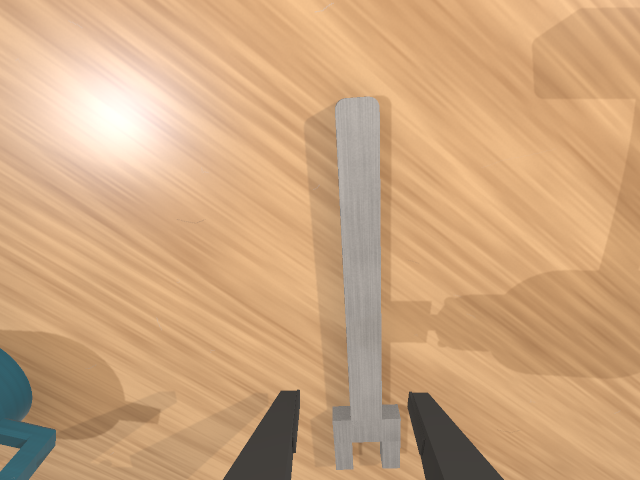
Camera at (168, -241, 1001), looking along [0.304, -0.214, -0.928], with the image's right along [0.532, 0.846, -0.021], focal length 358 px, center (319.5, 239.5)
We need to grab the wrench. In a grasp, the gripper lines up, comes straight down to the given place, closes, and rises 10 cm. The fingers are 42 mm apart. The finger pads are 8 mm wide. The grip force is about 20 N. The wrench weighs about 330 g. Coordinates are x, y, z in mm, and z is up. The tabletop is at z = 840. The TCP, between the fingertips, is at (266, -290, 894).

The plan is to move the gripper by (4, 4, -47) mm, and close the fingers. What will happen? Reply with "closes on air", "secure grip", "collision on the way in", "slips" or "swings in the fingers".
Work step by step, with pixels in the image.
Open fingertips: (317, 327) and (399, 328)
Their height above the table: 6 mm
Way in: clear.
The fingers overlap it by 4 mm from their tips.
Width at the pads: 17 mm
Once gripped, the pads press on it head-on.
Weight: about 330 g
Center of mass: (363, 333), 5 mm horizontally from the middle of where it's gripped
The pads can hold that.
Answer: secure grip
